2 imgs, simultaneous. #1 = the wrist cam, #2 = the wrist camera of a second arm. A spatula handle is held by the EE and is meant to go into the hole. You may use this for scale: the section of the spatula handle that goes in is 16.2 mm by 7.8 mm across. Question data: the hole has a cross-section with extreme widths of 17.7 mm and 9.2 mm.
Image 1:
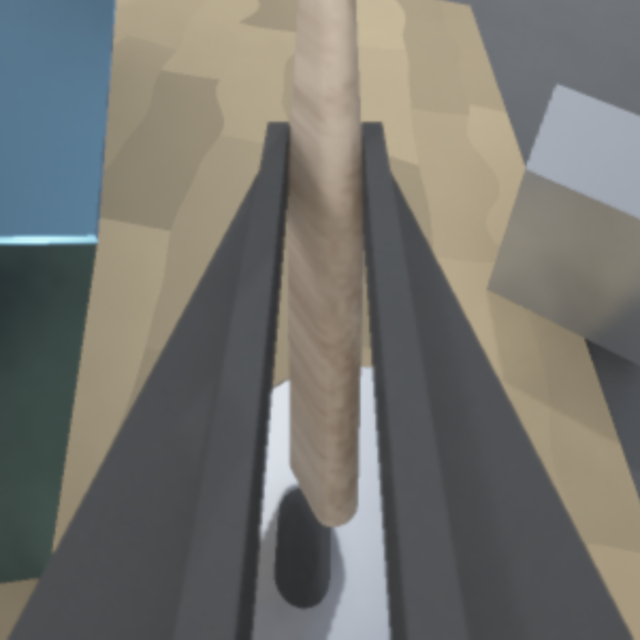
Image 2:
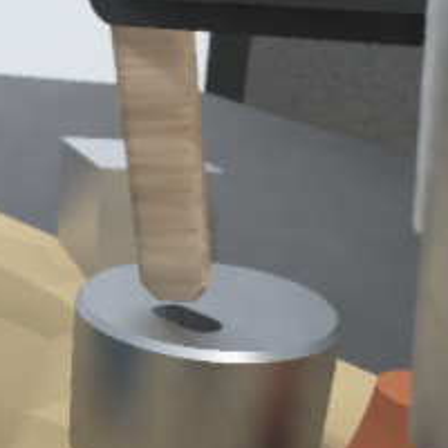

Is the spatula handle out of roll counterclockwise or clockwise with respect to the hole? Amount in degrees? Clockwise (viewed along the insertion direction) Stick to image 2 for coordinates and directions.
counterclockwise, 30°
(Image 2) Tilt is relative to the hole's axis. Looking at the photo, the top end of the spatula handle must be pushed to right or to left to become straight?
right
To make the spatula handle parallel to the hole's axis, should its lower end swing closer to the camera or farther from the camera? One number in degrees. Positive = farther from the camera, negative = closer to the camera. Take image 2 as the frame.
-6
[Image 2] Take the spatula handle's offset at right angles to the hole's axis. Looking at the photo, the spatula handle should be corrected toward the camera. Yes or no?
Yes
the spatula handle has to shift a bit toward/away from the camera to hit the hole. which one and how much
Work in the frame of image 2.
toward, 5.8 mm
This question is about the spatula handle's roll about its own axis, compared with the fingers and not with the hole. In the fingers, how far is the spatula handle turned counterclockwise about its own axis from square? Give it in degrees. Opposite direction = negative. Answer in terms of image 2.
30
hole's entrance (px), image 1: (303,544)
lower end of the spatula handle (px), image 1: (322,499)
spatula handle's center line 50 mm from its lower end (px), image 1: (324,246)
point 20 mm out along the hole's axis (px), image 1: (327,455)
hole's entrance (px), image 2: (187,317)
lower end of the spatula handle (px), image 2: (177,297)
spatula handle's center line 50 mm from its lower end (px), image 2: (155,63)
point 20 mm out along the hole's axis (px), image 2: (196,228)
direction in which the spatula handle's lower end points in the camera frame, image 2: [0.07, 0.88, 0.47]
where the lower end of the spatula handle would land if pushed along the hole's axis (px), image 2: (176,307)
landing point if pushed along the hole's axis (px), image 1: (319,509)
